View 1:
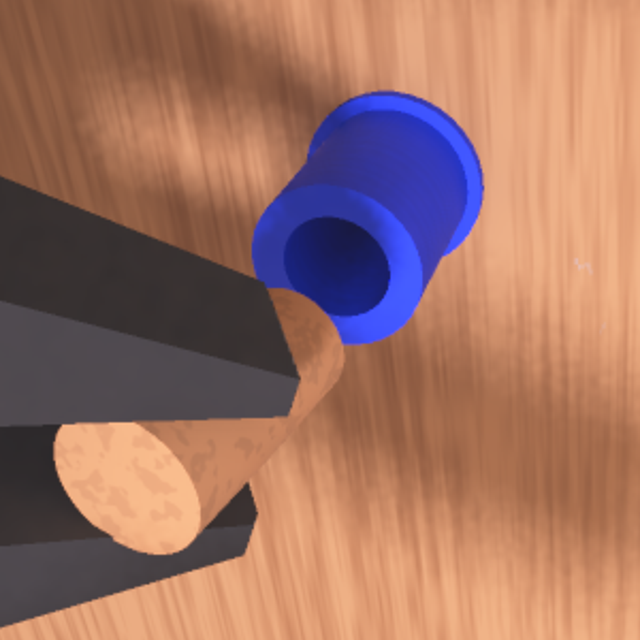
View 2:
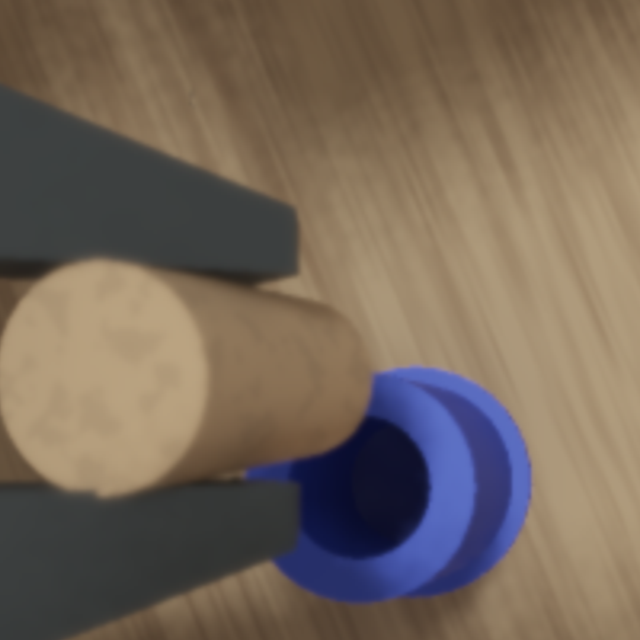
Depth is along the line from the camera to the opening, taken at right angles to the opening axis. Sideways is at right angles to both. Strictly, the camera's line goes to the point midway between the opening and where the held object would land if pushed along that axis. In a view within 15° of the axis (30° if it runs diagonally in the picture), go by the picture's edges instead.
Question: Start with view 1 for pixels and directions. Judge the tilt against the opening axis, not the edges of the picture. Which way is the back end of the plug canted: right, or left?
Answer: It's canted left.
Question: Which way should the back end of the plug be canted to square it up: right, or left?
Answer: It should be canted right.
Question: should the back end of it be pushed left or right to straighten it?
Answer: right
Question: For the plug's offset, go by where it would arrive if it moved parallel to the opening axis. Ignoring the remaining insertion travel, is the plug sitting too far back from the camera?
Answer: No.
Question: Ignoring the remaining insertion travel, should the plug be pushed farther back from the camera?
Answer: Yes.
